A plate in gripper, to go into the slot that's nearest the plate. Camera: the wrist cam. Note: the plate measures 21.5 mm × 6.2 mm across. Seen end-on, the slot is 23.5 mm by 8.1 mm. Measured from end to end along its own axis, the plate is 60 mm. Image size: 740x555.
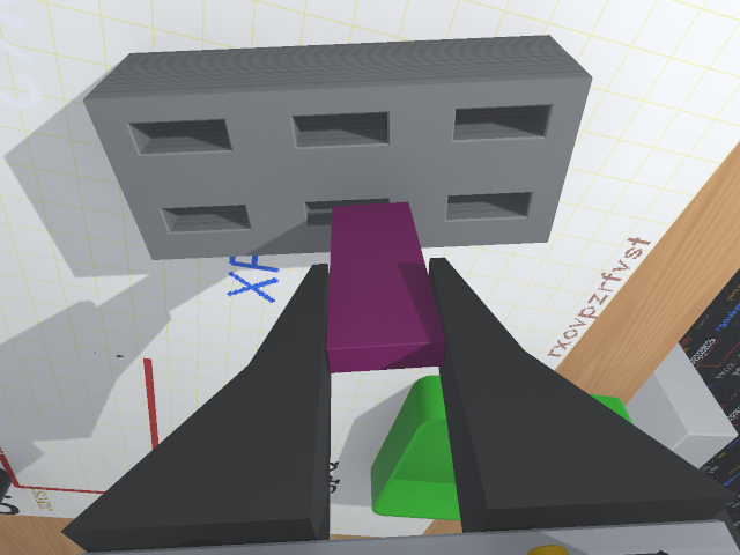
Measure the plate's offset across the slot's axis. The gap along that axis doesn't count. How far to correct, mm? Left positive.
6.7 mm
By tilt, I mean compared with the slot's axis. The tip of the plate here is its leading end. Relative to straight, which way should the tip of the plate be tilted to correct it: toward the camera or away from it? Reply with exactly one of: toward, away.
toward
